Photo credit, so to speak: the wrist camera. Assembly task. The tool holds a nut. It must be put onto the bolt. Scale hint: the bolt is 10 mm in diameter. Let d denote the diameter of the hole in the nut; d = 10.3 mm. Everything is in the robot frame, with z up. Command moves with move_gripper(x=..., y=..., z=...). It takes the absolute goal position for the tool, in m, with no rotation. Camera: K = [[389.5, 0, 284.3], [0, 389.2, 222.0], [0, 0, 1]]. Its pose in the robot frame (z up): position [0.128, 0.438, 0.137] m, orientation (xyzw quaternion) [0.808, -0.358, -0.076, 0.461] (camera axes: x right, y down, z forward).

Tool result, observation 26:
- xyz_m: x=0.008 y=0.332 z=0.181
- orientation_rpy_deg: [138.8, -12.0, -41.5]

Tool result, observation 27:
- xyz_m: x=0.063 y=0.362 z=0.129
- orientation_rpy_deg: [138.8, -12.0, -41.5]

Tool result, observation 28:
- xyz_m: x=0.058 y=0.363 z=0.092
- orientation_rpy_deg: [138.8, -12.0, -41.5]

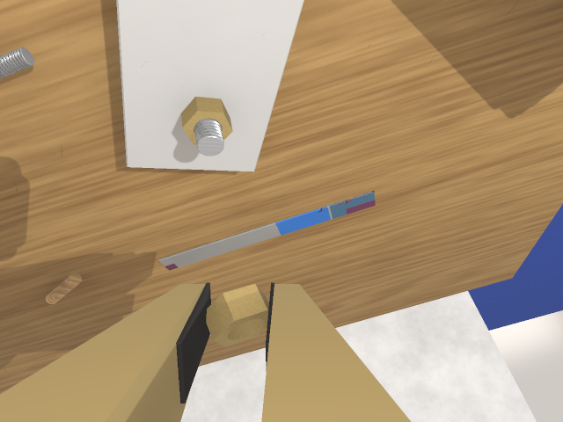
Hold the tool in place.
move_gripper(x=0.058, y=0.363, z=0.092)

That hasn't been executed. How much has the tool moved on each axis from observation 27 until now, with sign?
x=-0.005 y=0.001 z=-0.037

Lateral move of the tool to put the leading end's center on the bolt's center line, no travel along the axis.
move_gripper(x=0.060, y=0.365, z=0.092)
